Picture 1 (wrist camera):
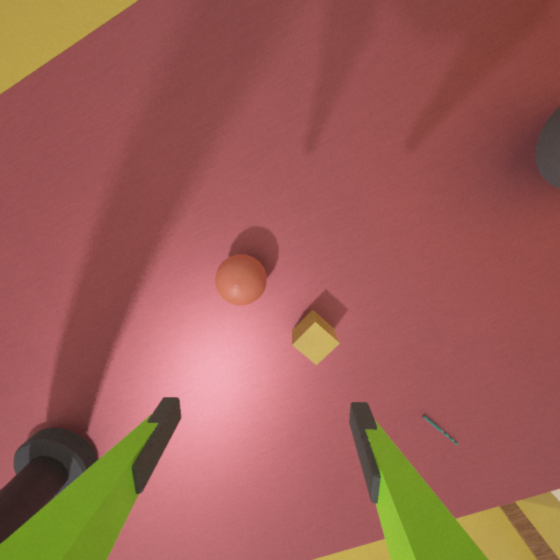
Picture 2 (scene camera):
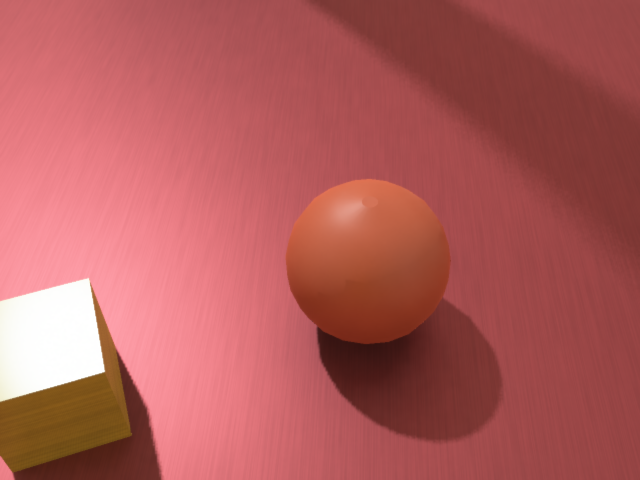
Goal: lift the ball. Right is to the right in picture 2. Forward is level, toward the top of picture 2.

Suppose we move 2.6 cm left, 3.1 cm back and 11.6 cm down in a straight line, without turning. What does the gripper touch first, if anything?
Nothing
